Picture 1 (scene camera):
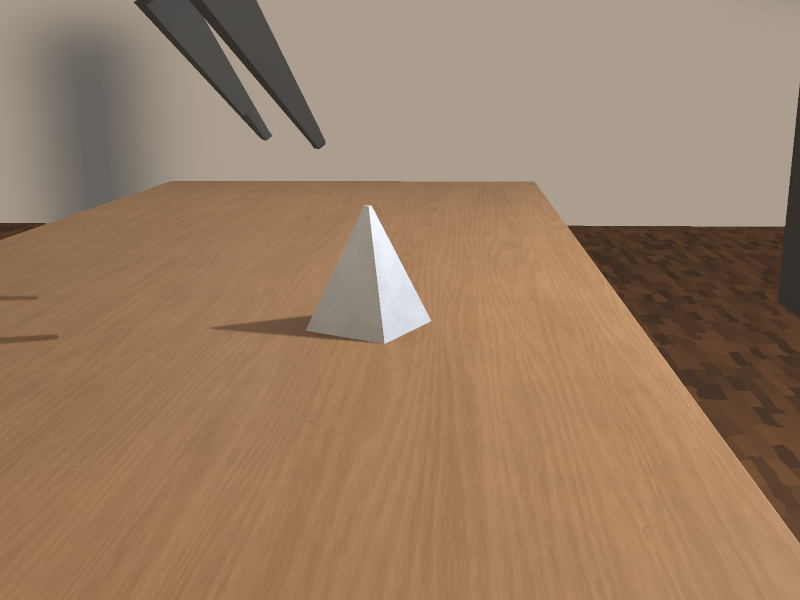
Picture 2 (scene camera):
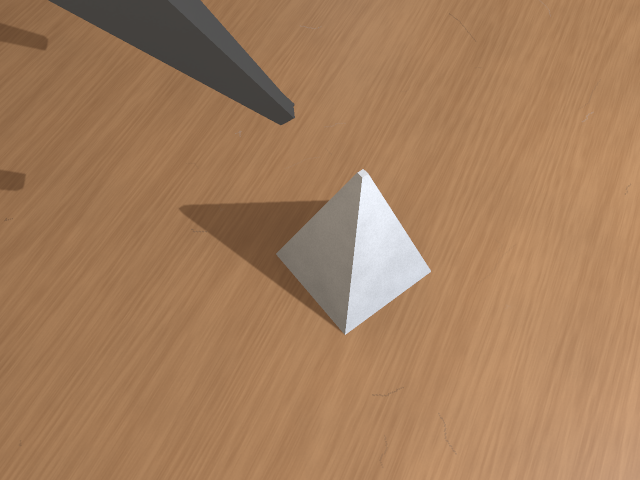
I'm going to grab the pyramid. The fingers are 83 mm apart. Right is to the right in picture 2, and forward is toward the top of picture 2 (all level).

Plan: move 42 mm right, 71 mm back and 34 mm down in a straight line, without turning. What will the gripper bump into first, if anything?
Nothing
